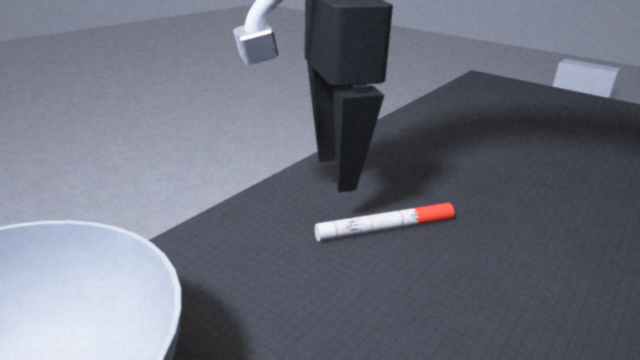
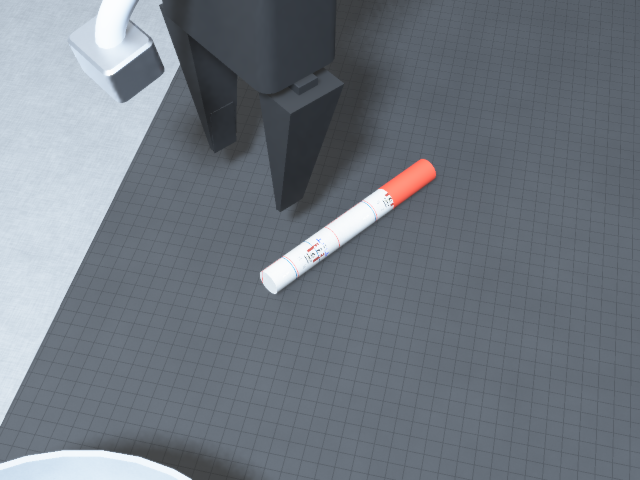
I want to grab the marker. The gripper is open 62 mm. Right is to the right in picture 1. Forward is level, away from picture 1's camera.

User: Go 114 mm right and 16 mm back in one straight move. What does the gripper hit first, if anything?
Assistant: Nothing
